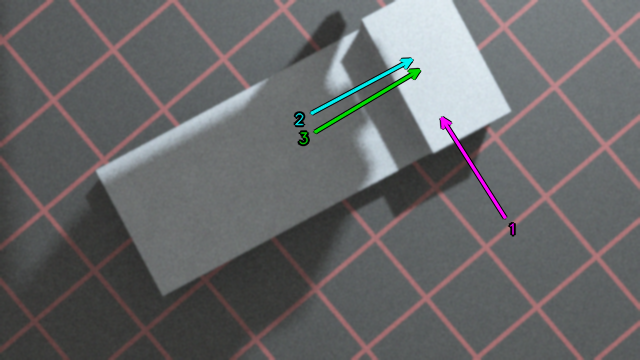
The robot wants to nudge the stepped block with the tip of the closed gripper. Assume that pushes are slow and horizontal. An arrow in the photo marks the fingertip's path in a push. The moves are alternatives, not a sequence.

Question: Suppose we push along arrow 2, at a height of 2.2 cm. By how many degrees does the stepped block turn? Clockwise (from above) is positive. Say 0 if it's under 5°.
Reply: 0

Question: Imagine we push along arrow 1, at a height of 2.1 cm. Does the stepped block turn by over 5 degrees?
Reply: Yes
